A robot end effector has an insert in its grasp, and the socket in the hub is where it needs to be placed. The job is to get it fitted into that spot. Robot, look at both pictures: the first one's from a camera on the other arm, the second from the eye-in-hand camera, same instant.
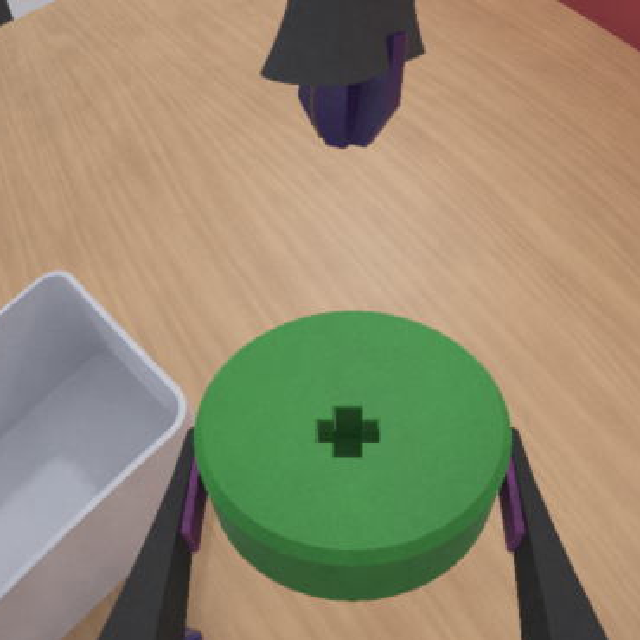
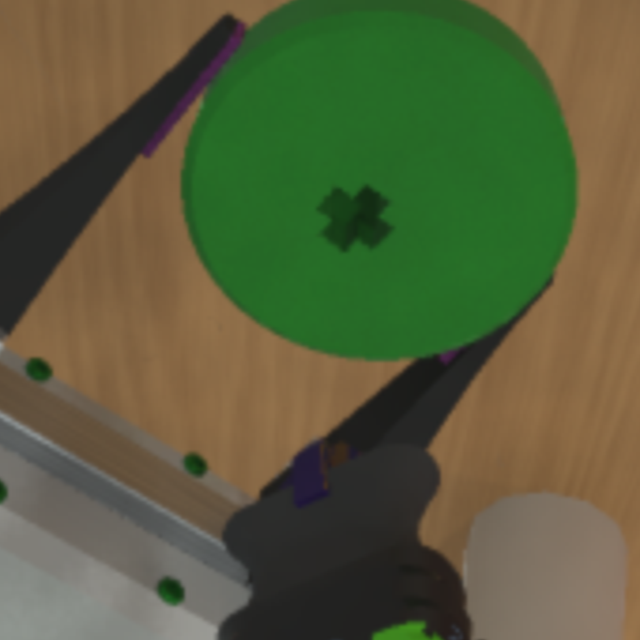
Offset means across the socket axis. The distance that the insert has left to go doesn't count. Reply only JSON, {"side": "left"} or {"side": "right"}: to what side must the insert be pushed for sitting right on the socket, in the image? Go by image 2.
{"side": "right"}

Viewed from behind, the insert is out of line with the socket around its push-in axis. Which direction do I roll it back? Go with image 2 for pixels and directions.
Counterclockwise

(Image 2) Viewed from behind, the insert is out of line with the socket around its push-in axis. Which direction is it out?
Clockwise

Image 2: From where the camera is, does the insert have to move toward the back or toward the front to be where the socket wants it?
front

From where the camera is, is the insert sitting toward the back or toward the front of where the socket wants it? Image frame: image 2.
back

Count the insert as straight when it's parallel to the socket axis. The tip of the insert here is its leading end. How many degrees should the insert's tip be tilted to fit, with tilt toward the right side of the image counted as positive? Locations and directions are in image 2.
5.6°
